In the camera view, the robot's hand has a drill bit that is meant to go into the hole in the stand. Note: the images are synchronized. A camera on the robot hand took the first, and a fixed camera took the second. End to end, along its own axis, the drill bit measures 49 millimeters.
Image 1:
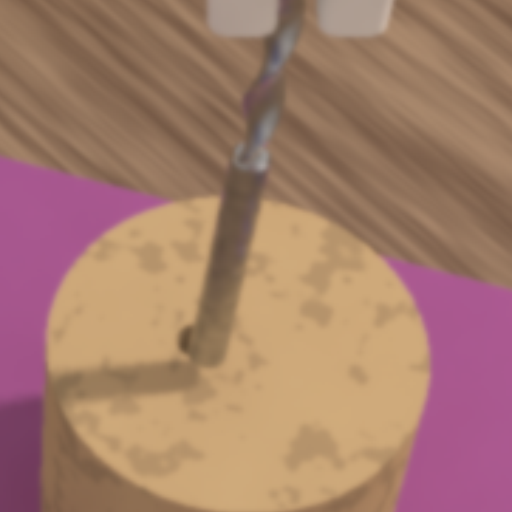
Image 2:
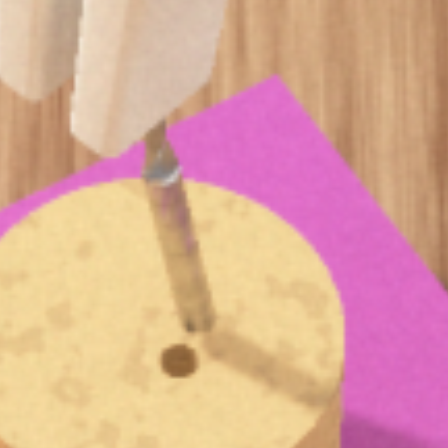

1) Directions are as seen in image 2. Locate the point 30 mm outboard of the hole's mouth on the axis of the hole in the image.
(179, 138)

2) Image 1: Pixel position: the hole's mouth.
(196, 340)

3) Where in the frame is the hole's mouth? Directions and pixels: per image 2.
(179, 361)

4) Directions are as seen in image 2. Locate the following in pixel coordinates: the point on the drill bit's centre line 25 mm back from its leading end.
(154, 147)

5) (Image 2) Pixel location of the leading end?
(198, 320)

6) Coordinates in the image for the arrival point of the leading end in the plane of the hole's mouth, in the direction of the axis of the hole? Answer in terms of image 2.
(198, 334)

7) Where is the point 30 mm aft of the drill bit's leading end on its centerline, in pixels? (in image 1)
(270, 71)

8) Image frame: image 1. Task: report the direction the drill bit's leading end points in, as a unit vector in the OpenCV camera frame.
[-0.12, 0.72, 0.69]

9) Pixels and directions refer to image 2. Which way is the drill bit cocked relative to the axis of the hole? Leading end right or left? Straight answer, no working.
Right

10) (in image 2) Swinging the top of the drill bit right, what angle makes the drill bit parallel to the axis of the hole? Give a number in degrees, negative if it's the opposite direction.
+7.8

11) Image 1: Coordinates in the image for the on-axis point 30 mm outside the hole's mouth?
(227, 94)

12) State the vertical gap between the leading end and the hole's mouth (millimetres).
2.0 mm

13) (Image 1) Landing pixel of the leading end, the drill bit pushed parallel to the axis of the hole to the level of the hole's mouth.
(204, 370)

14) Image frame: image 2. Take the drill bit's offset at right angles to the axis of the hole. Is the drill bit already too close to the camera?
No

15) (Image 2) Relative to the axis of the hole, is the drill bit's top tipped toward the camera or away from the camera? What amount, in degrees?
Toward, 2.4 deg

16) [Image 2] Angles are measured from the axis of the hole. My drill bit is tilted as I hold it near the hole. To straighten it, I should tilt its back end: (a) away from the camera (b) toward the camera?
a

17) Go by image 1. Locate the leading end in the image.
(206, 356)
